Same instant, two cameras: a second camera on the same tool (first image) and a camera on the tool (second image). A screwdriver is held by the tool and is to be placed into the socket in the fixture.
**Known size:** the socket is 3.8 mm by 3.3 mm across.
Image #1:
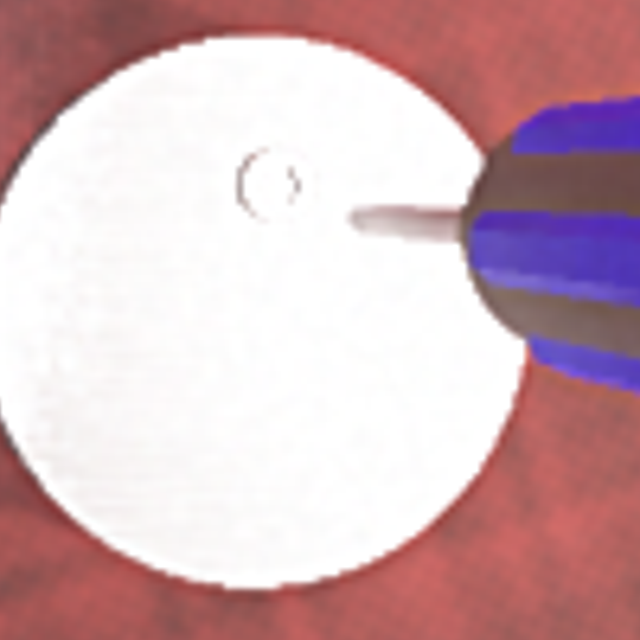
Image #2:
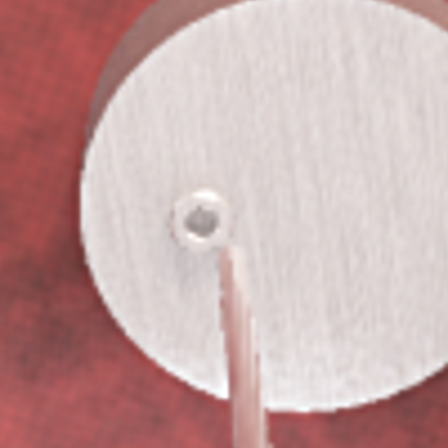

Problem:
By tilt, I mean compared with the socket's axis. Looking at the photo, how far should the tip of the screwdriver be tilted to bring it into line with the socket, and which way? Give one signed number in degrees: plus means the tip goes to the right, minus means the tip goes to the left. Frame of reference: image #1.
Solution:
-2°
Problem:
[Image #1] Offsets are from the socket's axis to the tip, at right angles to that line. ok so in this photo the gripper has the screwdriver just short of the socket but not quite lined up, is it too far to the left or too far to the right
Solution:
too far to the right
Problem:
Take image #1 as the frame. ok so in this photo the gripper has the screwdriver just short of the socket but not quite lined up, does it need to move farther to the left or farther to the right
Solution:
farther to the left
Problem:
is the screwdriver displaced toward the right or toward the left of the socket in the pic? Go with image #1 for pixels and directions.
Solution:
toward the right
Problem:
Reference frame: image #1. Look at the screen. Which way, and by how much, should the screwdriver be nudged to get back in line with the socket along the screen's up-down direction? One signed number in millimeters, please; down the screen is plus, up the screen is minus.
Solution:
-3.0 mm
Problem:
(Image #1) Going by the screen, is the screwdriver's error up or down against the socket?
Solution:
The error is down on the screen.
